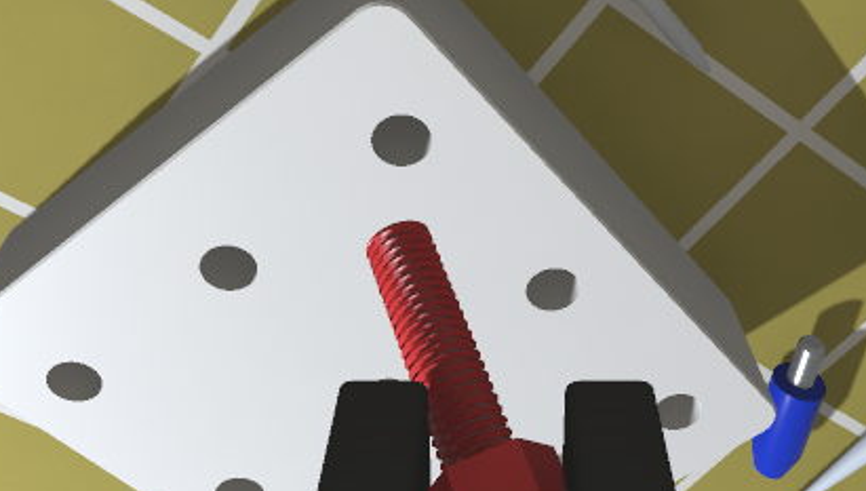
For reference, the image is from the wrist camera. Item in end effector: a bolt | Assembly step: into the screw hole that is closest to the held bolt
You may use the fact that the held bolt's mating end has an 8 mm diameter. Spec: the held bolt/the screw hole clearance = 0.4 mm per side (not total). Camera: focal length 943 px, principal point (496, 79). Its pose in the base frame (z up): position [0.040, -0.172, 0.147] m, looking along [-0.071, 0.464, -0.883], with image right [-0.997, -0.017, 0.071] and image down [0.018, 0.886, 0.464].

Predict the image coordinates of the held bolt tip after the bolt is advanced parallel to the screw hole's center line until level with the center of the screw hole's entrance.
(401, 114)

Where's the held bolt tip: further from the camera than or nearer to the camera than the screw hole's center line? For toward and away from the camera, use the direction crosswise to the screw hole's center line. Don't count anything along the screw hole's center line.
nearer

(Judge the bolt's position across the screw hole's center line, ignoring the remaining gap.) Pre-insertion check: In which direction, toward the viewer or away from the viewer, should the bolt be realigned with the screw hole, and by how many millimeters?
Away from the viewer, 4.5 mm

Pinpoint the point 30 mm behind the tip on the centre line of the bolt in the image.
(490, 487)

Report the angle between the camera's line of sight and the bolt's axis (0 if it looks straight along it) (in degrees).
57.6 deg

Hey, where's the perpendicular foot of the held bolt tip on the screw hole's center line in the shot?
(397, 271)

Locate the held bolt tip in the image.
(397, 240)

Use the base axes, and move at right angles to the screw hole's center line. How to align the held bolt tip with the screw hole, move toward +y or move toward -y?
+y

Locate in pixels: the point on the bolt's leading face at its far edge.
(393, 259)

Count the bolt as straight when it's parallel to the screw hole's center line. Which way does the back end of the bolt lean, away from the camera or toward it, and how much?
Away from the camera, 18.2 degrees.

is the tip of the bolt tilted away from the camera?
no

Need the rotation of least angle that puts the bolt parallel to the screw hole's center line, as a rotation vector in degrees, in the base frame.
[19, 18, 0]

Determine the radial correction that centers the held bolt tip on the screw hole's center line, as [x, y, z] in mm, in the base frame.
[0.2, 4.5, 0.0]

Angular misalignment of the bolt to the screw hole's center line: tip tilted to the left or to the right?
left

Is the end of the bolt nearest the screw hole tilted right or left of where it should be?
left

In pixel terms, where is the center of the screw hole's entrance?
(401, 140)

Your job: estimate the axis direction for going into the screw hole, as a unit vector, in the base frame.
[0.00, 0.00, -1.00]
